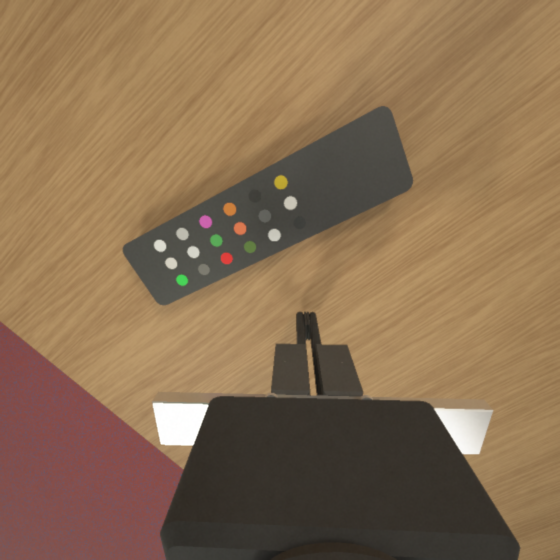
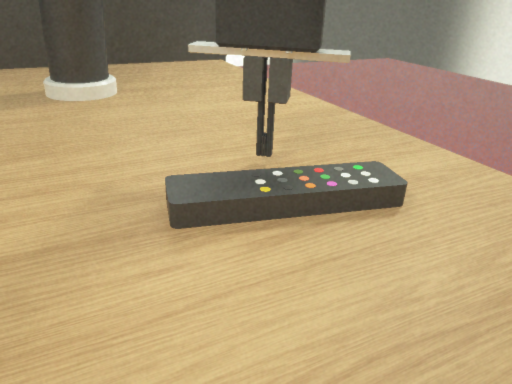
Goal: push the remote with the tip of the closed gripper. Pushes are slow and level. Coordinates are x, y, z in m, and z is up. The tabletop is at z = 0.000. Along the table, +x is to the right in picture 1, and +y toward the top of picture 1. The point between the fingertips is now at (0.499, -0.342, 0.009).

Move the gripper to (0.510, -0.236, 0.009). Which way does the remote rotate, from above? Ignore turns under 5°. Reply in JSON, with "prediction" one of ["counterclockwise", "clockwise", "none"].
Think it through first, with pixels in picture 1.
The push goes from (306, 318) to (332, 145).
In picture 1, it goes mostly up.
The center of mass is at (260, 217).
The push's line passes right of the center of mass.
Pushing up, right of the center of mass, turns it counterclockwise.
Answer: {"prediction": "counterclockwise"}
